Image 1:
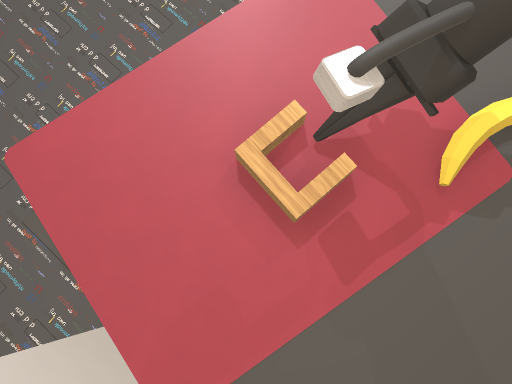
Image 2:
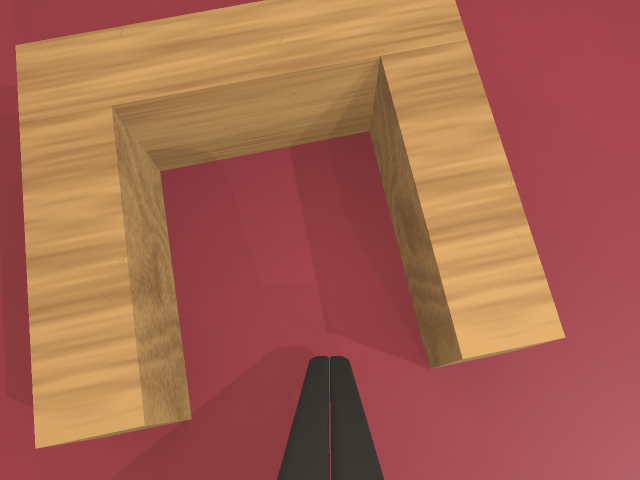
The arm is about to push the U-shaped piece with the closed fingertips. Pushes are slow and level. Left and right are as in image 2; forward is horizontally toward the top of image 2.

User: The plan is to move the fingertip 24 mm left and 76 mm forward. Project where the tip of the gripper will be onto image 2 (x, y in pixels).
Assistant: (235, 70)

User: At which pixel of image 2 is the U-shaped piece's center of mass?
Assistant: (267, 174)

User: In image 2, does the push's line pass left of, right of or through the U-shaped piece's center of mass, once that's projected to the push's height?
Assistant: Through it

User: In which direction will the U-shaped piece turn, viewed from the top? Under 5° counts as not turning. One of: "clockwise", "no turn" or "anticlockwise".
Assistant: no turn

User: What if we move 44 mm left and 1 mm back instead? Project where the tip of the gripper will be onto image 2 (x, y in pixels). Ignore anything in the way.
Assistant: (130, 373)
